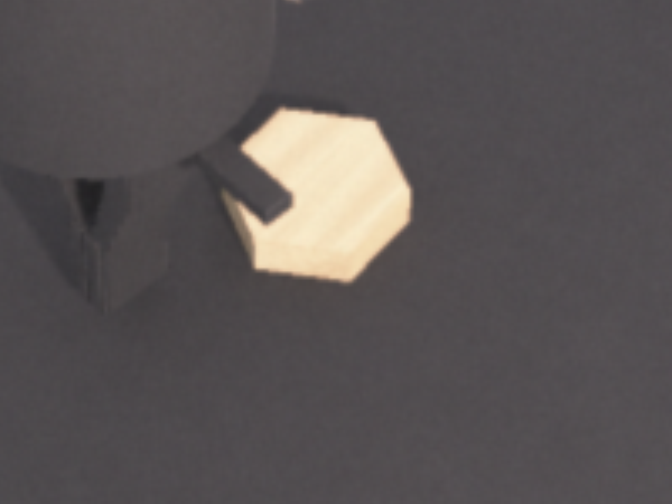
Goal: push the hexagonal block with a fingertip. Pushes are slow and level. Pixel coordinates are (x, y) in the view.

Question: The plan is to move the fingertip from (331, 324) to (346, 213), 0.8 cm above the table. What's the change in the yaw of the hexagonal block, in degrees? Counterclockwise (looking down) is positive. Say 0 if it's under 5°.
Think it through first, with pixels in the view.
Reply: In the view, it goes mostly up.
The center of mass is at (315, 193).
The push's line passes right of the center of mass.
Pushing up, right of the center of mass, turns it counterclockwise.
Answer: 34
